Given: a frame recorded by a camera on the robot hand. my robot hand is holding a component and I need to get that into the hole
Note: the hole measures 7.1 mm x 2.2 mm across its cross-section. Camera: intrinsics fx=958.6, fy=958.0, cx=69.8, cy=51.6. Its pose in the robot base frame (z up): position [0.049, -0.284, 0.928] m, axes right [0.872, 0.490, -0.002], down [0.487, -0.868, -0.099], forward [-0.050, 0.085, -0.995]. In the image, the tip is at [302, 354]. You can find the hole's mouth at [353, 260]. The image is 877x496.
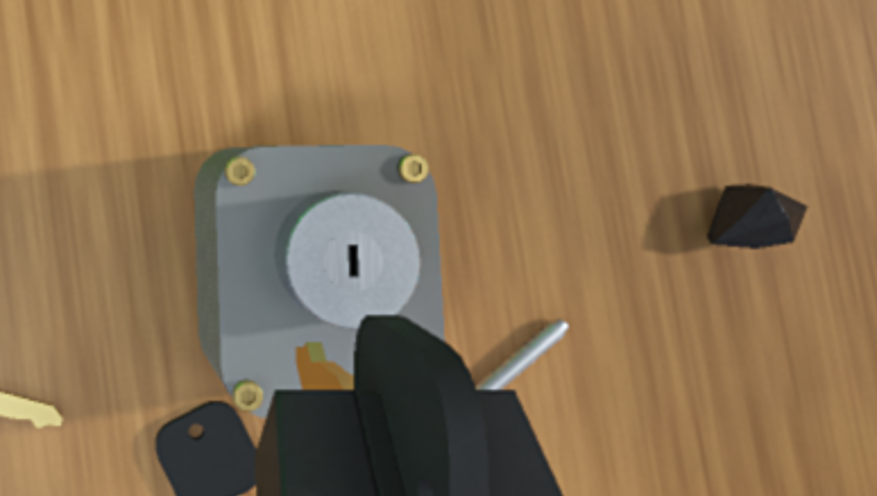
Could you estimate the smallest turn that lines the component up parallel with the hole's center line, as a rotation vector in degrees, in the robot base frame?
[-2, -1, 0]

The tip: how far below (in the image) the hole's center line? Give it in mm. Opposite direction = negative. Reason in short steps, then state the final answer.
Tip at [302, 354], hole at [353, 260]
Gap along the axis ≈ 85.5 mm
Pushed straight in, it lands at [207, 269]
Its miss has a component of 8.2 px down in the image
Scale that way ≈ 4.71 px/mm
Offset = 8.2 / 4.71 = 1.7 mm
So: +1.7

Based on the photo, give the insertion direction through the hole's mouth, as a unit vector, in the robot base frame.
[0.00, 0.00, -1.00]

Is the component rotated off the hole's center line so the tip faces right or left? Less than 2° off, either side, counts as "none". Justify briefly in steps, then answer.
Tip at [302, 354]
30 mm back along its center line: [379, 435]
If it were straight, that would be at [378, 421]
The difference has a component of 0.9 px right
At about 10.45 px/mm, that's 0.9 / 10.45 = 0.1 mm
Its back end leans asin(0.1 / 30) = 0° that way
So: none

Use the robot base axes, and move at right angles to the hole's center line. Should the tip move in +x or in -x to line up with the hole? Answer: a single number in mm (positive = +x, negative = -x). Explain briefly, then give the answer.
Move right ≈ 31.4 mm, along [0.87, 0.49, 0.00]
Move down in the image ≈ -1.7 mm, along [0.49, -0.87, 0.00]
x: 31.4 × 0.87 + -1.7 × 0.49 = 26.5 mm
So: +26.5

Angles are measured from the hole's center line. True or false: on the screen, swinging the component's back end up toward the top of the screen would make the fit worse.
False

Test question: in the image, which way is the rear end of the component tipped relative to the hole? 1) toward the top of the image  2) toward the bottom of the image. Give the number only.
2

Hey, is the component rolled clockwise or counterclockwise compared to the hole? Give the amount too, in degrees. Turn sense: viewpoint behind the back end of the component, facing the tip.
1° clockwise

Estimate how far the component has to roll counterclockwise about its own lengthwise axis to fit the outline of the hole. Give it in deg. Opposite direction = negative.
+1

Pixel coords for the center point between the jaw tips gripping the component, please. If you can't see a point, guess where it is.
[378, 425]

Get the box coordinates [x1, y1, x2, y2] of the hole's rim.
[347, 244, 359, 277]
